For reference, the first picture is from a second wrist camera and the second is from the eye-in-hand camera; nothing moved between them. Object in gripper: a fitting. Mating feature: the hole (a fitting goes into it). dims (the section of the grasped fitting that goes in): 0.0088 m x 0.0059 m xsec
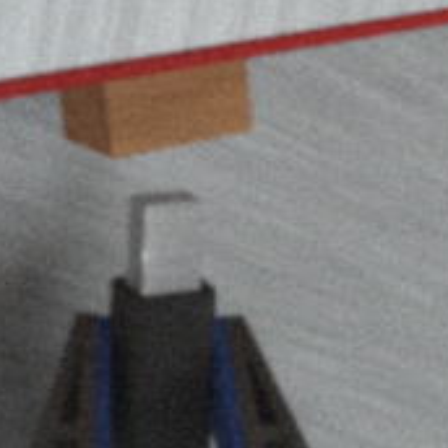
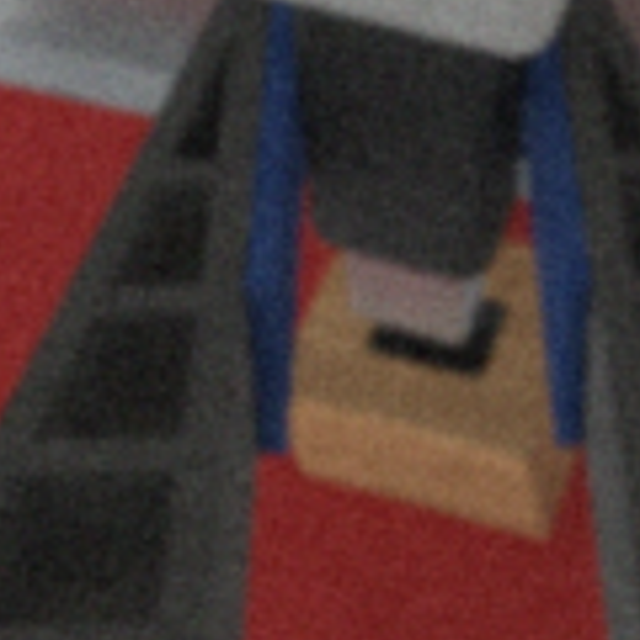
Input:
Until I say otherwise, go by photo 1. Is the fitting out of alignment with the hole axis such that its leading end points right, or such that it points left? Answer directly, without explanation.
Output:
Right
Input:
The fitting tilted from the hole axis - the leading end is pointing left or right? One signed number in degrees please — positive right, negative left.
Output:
8
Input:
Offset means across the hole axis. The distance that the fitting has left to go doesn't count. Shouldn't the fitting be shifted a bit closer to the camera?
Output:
No
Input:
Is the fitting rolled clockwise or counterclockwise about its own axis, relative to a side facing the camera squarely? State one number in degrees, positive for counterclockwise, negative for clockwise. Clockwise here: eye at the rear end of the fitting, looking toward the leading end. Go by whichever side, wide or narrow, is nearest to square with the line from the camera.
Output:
-25
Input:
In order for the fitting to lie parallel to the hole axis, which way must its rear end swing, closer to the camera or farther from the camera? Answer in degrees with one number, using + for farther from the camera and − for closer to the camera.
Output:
0
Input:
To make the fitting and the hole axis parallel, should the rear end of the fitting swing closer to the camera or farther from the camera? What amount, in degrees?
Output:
0°
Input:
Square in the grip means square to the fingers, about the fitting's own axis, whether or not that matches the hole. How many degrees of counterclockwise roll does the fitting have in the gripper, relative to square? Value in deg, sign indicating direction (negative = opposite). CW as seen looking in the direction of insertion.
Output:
-20
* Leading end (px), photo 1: (166, 197)
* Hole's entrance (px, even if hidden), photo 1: (156, 136)
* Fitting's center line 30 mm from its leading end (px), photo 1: (159, 412)
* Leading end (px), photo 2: (418, 297)
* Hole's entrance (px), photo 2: (437, 327)
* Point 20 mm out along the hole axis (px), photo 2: (395, 183)
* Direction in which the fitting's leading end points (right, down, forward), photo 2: [0.00, 0.65, 0.76]
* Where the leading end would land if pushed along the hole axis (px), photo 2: (434, 352)
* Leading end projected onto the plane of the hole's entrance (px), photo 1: (159, 139)
